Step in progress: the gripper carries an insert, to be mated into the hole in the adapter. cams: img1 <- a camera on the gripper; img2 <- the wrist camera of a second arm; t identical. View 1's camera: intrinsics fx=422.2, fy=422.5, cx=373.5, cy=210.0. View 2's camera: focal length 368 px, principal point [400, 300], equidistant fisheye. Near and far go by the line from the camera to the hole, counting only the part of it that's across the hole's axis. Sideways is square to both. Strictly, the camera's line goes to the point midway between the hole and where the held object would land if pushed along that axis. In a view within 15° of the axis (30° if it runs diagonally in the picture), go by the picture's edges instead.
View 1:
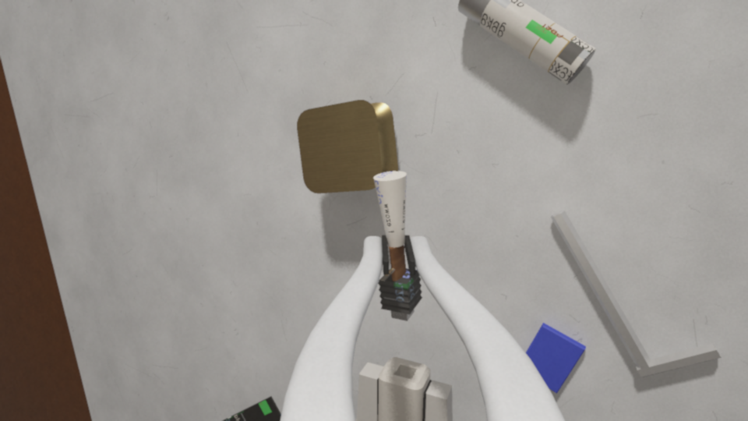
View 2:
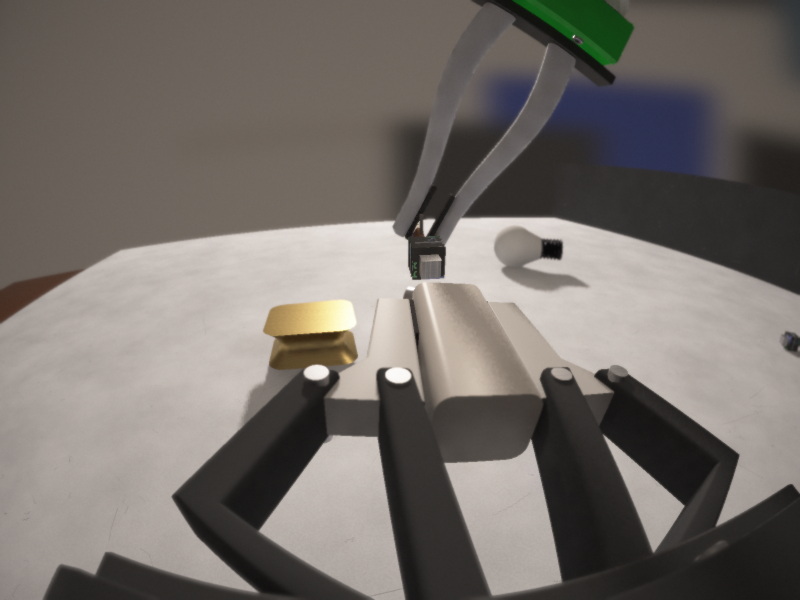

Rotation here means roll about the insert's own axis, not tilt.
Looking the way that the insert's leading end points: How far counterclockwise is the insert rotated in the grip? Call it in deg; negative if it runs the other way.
-27.8
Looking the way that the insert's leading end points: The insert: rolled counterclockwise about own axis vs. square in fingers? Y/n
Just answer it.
No
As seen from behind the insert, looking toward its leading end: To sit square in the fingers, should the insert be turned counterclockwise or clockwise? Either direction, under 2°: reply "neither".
Counterclockwise
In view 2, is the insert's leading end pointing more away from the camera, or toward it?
Toward
